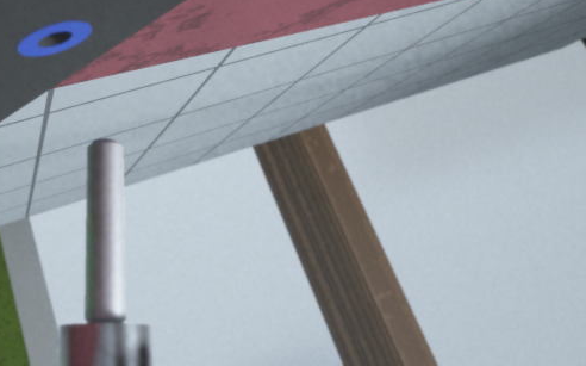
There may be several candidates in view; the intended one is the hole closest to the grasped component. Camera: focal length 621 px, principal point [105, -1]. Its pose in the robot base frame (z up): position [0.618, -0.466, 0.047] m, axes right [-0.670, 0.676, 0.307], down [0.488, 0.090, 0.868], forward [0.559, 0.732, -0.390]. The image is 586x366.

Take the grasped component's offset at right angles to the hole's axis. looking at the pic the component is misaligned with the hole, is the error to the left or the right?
to the right

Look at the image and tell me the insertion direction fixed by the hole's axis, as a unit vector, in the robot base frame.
[0.00, 0.00, -1.00]

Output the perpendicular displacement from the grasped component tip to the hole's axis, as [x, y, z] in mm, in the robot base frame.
[1.8, -1.0, 0.0]

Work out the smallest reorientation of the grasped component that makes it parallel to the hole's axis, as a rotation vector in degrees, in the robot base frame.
[-18, -8, 0]

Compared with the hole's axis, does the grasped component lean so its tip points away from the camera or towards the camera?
away

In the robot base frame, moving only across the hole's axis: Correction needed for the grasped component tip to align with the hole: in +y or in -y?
-y

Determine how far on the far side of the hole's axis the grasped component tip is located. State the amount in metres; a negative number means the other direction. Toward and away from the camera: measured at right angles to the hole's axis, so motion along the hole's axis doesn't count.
-0.0005
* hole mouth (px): [54, 39]
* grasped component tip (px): [105, 142]
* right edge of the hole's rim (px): [72, 33]
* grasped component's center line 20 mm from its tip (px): [105, 350]
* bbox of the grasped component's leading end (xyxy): [92, 138, 117, 146]
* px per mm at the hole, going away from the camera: 3.0
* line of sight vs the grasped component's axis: 72°
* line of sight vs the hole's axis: 69°
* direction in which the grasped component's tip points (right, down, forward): [0.00, -0.86, 0.52]
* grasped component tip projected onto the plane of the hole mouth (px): [70, 32]
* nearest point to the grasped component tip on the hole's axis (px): [88, 149]
